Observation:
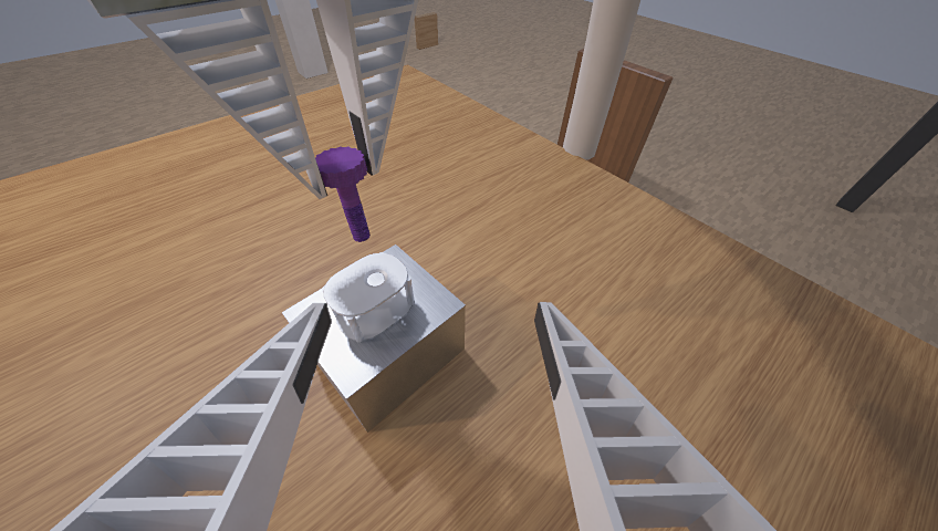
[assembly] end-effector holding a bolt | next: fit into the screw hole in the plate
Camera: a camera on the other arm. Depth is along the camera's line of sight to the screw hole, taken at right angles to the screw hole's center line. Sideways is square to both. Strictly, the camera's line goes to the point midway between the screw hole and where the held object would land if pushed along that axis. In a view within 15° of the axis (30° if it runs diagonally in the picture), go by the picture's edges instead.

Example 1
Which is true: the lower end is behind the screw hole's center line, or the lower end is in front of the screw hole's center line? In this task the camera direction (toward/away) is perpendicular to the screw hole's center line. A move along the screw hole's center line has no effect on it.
behind
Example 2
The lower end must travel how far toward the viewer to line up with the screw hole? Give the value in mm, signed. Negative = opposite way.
3
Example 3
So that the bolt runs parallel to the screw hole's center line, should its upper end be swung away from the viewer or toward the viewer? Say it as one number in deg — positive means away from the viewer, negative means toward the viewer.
-2.7
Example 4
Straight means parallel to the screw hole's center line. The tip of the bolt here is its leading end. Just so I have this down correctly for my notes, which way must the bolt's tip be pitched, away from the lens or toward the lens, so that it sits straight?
Away
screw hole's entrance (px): [375, 278]
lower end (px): [361, 236]
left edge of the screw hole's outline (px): [366, 280]
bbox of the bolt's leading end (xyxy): [353, 231, 370, 242]
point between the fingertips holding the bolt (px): [345, 181]
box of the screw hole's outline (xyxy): [366, 271, 384, 285]
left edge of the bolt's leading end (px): [353, 238]
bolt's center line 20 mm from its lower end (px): [353, 208]
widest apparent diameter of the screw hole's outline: 18 px
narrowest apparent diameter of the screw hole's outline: 13 px
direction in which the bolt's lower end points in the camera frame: [0.01, 0.68, 0.73]
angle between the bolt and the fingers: 2.9°
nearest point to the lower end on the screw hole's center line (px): [364, 239]
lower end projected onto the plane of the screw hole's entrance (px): [372, 275]
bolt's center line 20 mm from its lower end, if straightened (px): [354, 209]
